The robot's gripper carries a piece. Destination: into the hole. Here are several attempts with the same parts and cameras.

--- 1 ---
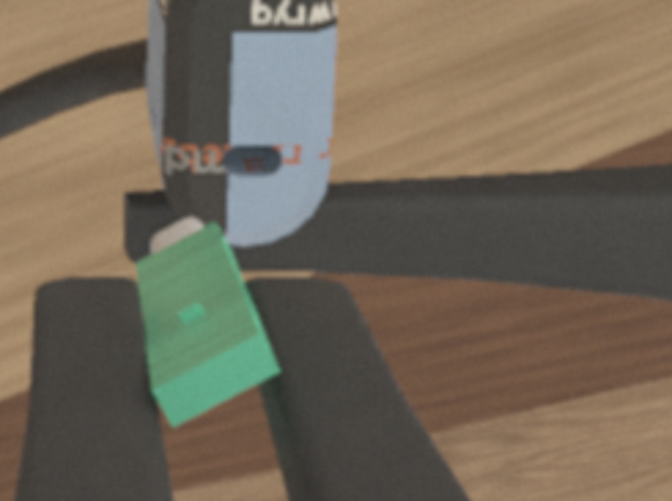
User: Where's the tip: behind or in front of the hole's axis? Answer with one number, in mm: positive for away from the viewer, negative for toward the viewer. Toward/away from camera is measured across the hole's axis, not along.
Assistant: 1
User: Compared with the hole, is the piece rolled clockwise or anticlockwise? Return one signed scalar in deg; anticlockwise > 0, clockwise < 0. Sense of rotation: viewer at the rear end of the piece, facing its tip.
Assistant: 29
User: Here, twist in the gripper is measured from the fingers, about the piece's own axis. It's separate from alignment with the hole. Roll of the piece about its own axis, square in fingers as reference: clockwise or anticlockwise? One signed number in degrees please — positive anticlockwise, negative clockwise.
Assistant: 29
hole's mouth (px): (252, 160)
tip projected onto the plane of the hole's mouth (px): (167, 191)

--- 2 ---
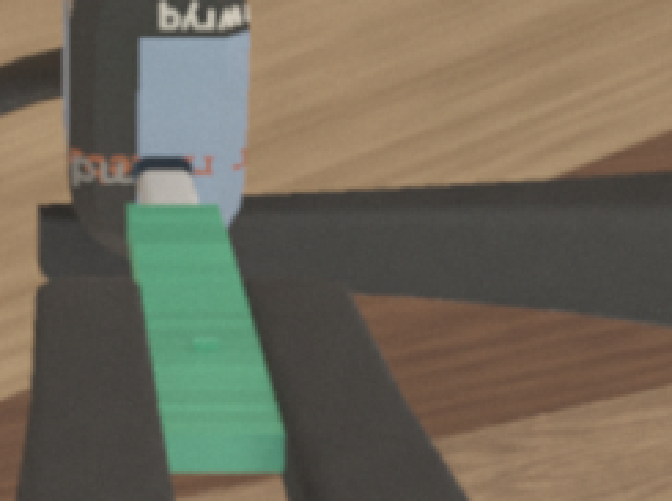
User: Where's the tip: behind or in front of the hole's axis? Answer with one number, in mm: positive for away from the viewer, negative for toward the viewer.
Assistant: 0
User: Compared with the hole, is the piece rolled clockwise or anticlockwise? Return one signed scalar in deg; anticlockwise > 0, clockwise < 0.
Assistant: 0
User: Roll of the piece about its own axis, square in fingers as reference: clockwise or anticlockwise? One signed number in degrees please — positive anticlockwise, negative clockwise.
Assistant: 0
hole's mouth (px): (162, 172)
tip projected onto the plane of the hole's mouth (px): (162, 172)

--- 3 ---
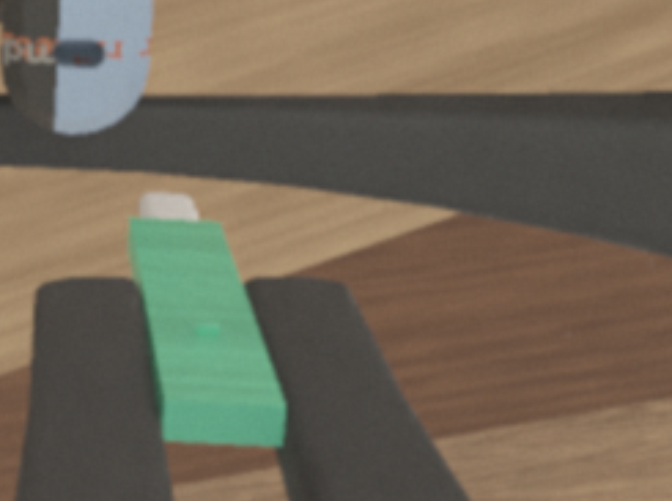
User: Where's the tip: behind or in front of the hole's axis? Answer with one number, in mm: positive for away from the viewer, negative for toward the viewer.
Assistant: 5
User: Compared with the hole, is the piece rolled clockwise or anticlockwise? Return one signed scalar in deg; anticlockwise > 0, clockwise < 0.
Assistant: -1
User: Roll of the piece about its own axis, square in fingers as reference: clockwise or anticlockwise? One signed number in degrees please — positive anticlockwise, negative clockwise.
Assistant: -3
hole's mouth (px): (79, 53)
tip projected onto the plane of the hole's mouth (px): (139, 93)

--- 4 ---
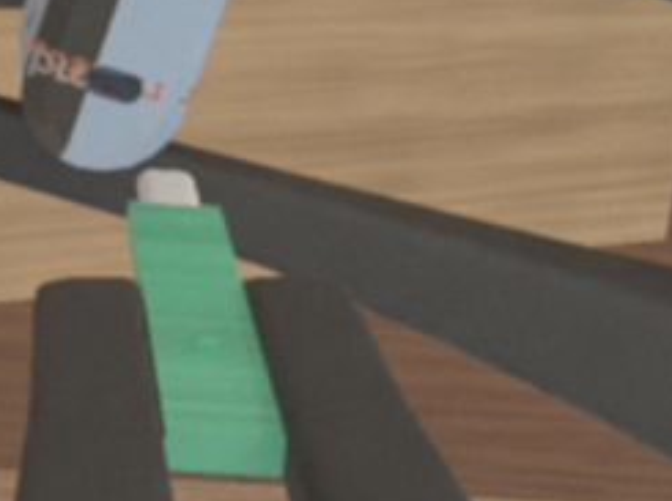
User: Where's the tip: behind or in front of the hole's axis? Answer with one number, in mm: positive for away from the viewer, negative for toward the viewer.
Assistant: 4
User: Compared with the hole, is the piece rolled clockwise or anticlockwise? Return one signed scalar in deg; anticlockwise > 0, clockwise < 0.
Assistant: 14
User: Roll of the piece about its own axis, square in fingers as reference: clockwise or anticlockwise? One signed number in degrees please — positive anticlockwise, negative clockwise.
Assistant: -4
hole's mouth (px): (114, 85)
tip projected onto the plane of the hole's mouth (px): (153, 130)

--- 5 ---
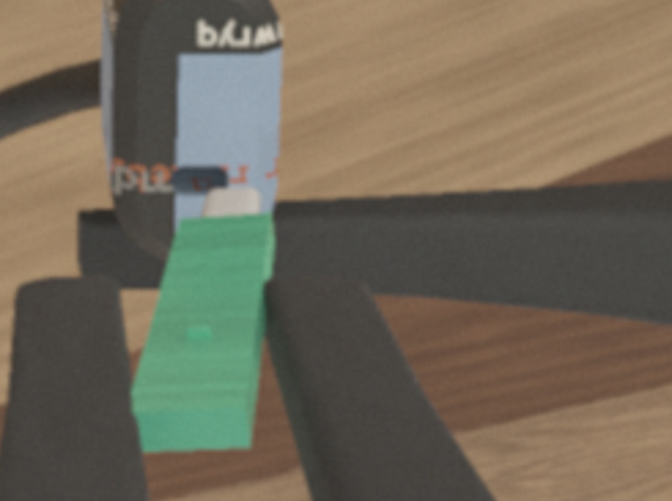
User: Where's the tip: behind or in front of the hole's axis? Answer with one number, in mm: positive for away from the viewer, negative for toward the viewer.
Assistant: -2
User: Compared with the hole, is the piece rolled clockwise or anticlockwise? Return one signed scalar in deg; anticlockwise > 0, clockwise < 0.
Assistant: 8
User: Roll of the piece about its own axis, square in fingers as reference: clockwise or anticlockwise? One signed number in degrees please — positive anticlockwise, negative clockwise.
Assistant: 8
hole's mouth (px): (199, 180)
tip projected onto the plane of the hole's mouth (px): (217, 150)

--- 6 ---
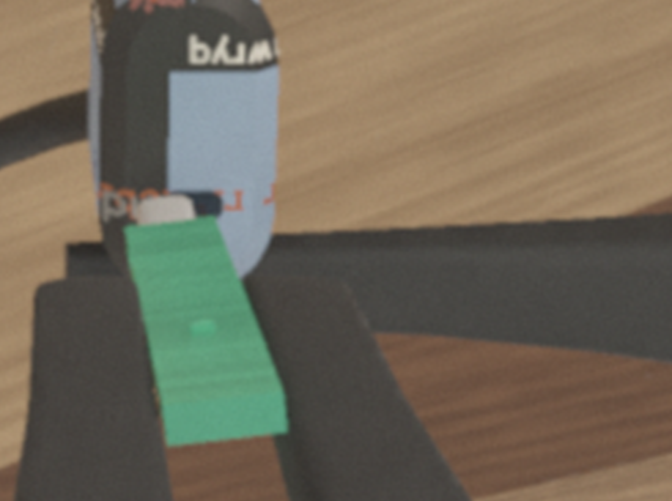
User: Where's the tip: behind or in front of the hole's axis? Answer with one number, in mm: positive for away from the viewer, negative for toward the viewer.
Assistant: -1
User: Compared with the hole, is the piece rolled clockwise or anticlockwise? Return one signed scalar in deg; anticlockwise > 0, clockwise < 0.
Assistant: 7
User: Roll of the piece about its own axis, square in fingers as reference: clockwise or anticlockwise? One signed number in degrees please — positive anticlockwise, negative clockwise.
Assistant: 7
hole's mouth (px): (192, 206)
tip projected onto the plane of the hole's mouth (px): (161, 198)

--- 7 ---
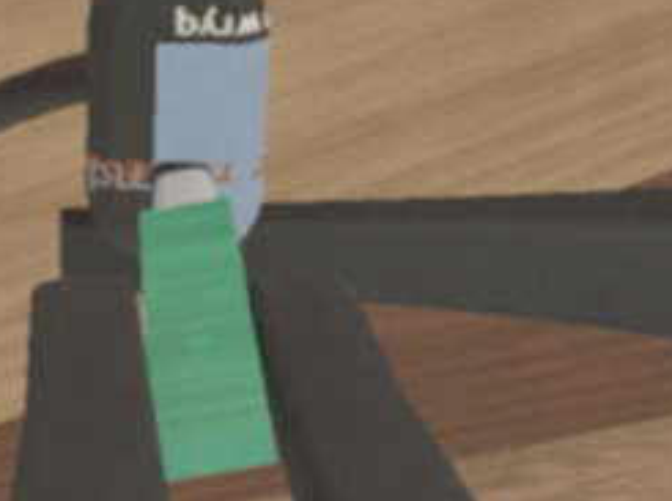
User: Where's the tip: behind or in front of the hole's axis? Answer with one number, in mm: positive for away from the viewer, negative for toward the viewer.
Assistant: 0
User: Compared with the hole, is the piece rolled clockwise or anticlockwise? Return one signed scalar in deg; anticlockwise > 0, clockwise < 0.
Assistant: 12
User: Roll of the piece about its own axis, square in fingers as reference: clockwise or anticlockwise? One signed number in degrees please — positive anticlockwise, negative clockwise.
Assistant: 12
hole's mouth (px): (179, 178)
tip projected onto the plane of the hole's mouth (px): (182, 176)

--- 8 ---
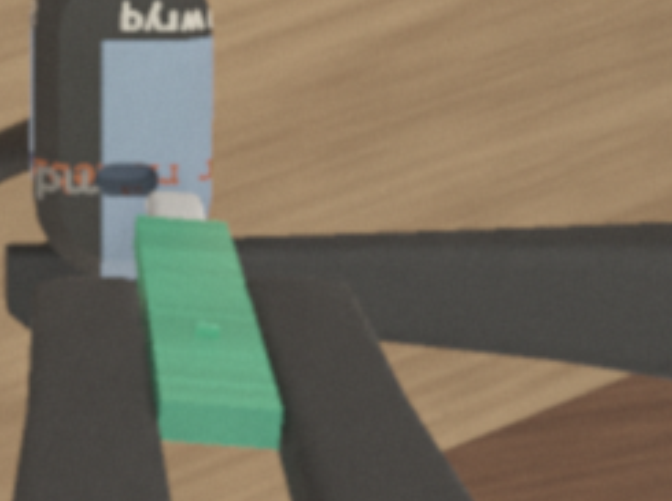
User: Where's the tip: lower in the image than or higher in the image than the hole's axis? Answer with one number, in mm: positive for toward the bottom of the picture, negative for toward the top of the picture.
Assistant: 2
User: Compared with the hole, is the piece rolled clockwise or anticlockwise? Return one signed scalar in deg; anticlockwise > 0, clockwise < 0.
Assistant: -4
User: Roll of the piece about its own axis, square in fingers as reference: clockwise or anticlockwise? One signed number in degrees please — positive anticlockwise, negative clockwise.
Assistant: -4
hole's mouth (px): (127, 180)
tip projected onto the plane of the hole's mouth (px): (172, 202)
